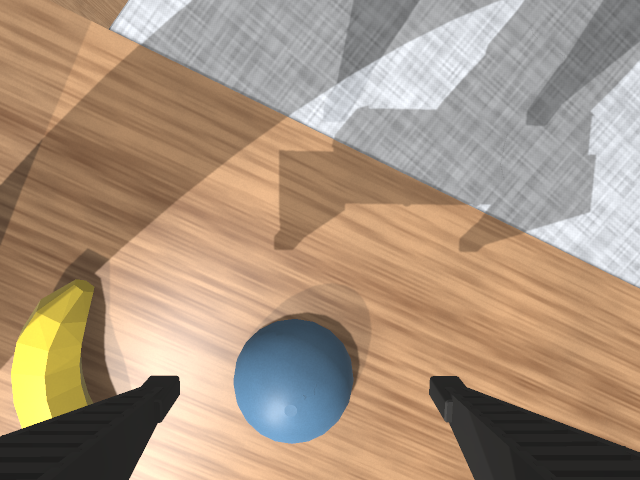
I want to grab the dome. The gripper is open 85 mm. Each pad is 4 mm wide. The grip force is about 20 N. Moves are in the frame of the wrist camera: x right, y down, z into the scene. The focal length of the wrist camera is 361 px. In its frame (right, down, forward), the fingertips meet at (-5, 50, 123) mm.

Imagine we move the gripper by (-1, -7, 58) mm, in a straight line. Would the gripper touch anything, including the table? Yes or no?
No

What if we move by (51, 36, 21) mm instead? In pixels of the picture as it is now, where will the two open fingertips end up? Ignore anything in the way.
(328, 453) and (538, 452)

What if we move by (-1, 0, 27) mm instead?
(204, 359) and (408, 359)

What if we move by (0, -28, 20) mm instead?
(199, 293) and (414, 295)

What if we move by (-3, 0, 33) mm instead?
(203, 354) and (399, 355)

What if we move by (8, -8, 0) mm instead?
(203, 361) and (451, 362)

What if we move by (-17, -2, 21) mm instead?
(157, 360) and (370, 360)
